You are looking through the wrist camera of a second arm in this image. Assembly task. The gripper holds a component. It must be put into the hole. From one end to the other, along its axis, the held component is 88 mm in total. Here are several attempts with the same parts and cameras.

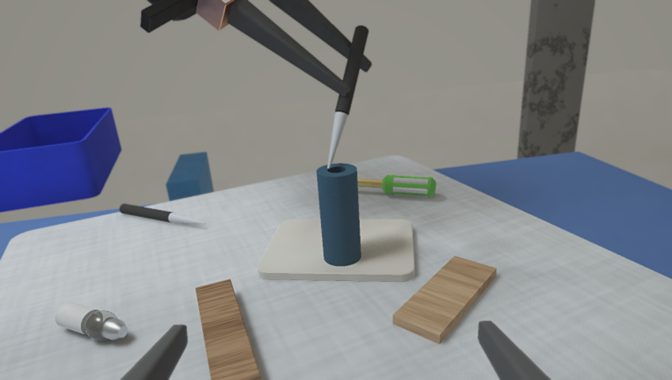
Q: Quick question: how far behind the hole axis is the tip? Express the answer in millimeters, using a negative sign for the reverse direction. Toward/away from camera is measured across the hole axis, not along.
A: 1.2
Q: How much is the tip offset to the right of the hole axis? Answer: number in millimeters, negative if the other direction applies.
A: -4.5
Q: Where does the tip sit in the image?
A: (328,168)

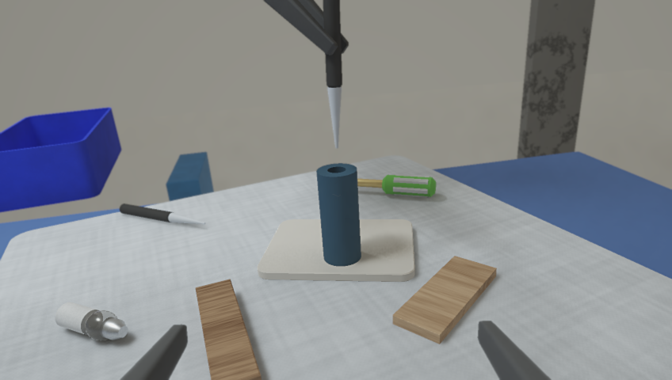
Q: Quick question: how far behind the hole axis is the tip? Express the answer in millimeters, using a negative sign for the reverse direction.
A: -3.2
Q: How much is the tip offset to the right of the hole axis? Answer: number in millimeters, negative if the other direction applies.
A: 0.9
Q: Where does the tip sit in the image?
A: (336,148)

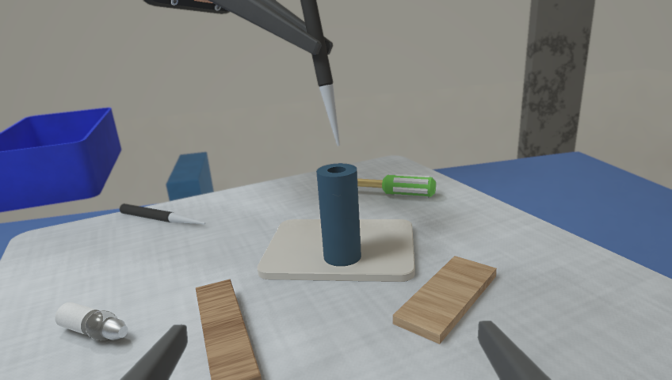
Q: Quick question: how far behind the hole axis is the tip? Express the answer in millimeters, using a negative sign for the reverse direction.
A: -1.3
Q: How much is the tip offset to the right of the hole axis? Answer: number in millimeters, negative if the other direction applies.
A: 1.9
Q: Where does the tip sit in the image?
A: (338,145)

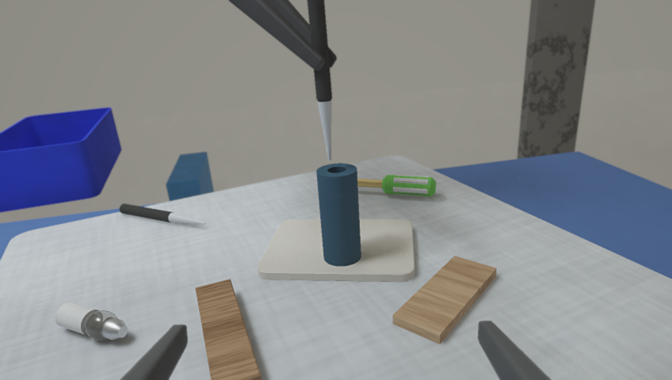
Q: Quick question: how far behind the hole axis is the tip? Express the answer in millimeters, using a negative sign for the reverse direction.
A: -1.3
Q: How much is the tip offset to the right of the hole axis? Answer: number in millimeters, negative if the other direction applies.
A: -3.5
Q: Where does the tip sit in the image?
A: (329,159)

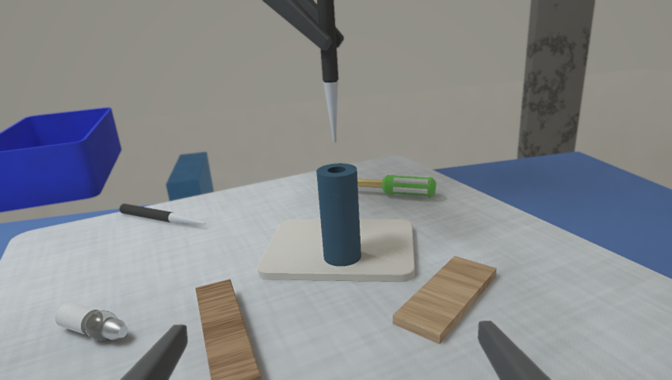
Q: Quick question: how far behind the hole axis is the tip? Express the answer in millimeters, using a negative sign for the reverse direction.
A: 0.0
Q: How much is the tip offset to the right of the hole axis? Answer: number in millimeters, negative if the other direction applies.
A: 0.0
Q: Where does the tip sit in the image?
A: (334,142)

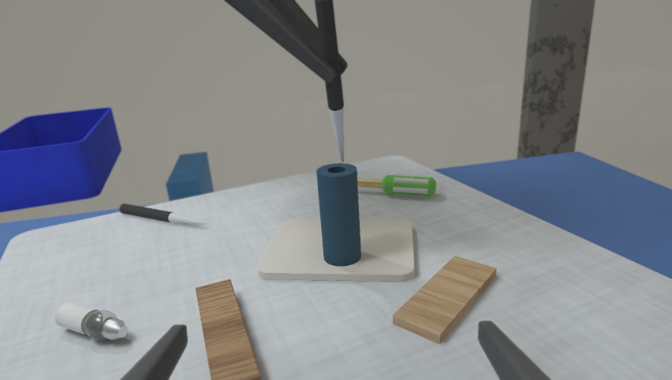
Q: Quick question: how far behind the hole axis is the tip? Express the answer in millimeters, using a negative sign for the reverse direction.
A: 2.4
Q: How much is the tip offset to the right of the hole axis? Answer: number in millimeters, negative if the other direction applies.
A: 3.7
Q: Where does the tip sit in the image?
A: (342,161)

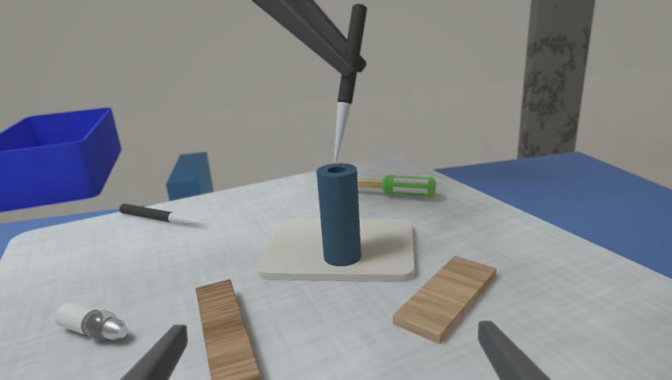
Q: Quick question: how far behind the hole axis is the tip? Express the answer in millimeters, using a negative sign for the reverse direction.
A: -0.8
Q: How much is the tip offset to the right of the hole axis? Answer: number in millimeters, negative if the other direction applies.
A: -0.5
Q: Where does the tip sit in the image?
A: (335,161)

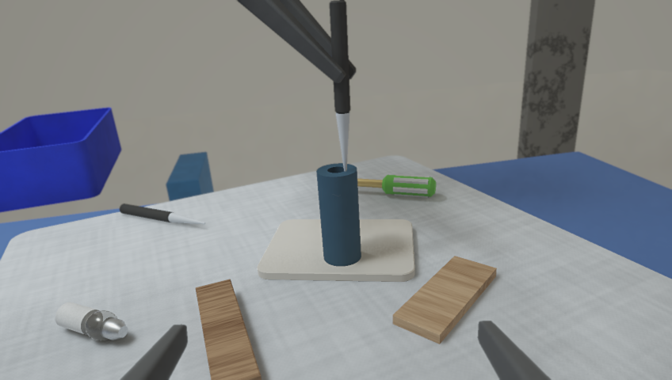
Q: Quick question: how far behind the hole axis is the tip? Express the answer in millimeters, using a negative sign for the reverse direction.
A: -3.4
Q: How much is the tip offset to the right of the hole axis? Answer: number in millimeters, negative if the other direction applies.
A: 4.9
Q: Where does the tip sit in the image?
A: (345,170)
